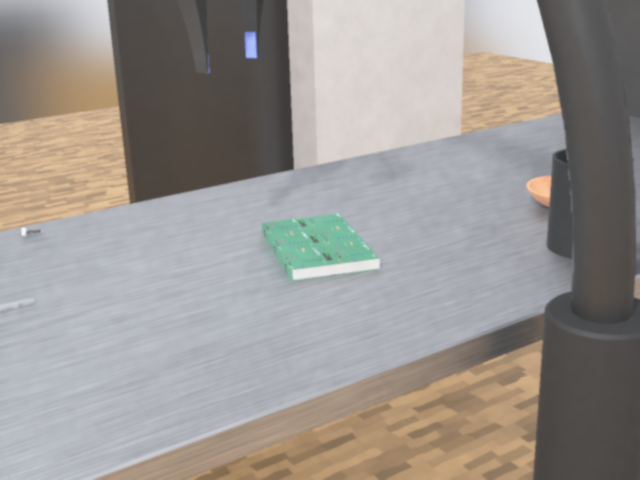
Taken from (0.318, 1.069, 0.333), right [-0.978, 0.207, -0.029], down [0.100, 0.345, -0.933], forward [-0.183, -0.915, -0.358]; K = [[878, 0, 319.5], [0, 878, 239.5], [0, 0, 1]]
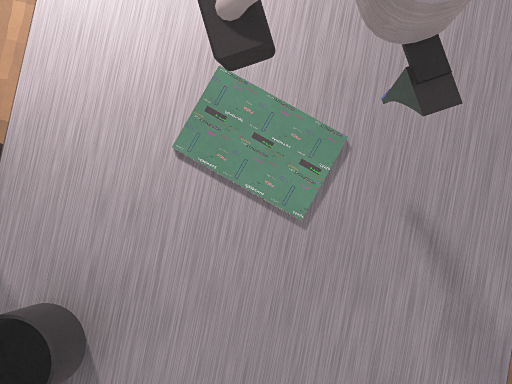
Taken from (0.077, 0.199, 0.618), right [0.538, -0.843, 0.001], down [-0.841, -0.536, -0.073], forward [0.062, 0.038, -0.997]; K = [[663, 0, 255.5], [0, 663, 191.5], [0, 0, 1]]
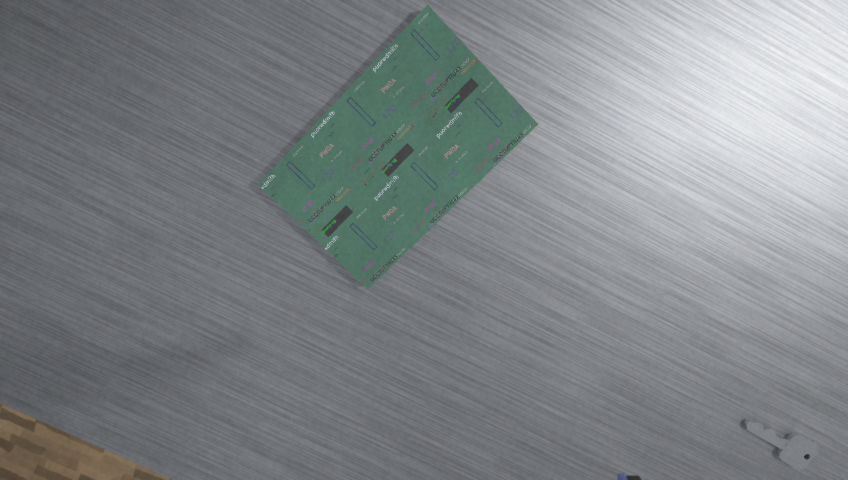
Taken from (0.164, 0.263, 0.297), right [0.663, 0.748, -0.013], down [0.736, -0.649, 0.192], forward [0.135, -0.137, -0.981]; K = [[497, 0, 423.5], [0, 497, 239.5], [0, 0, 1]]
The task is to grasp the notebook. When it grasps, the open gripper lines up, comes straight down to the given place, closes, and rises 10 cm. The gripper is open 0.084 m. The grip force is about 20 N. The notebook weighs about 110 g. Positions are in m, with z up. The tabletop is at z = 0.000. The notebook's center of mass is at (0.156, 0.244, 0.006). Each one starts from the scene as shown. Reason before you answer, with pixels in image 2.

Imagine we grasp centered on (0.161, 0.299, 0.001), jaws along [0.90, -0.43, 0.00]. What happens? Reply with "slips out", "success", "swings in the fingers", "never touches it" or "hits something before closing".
Open fingertips: (176, 131) and (252, 85)
Their height above the table: 0.001 m
Way in: a finger hits the notebook at (255, 87).
Answer: hits something before closing

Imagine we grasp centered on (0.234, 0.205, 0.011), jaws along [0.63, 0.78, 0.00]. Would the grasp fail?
Open fingertips: (326, 52) and (355, 137)
Their height above the table: 0.011 m
Way in: clear.
Between the pads: nothing. They close 0.001 m to the side of it.
Answer: Yes.
